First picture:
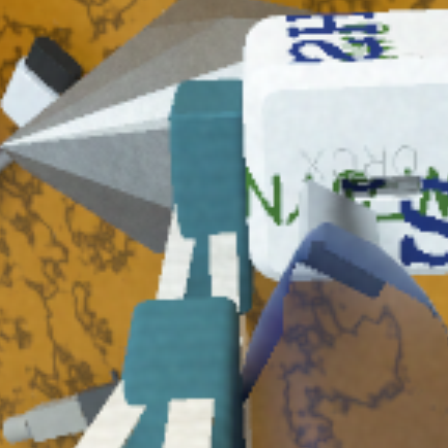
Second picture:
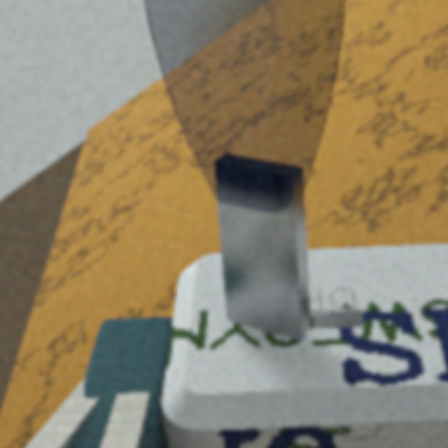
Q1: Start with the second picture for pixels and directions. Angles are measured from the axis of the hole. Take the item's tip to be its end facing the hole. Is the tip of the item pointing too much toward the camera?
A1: Yes
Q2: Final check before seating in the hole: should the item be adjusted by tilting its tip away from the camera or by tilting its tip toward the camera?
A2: It should be adjusted by tilting its tip 4° away from the camera.
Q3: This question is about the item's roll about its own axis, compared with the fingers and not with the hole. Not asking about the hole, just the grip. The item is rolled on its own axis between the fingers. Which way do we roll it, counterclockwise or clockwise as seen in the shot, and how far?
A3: Counterclockwise, 29°
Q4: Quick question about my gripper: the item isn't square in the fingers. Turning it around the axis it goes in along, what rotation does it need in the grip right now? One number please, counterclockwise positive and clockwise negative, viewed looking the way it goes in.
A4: 29°
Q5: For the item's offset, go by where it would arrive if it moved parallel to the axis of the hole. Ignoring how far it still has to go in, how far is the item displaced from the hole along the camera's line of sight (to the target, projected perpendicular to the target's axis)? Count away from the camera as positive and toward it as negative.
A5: -1 mm
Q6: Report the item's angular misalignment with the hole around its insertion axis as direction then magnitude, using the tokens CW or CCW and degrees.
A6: CW 29
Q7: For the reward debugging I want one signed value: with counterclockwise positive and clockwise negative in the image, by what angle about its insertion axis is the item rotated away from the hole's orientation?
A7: -29°
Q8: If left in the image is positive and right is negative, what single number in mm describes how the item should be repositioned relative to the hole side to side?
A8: -5 mm
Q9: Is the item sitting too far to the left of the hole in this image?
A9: Yes
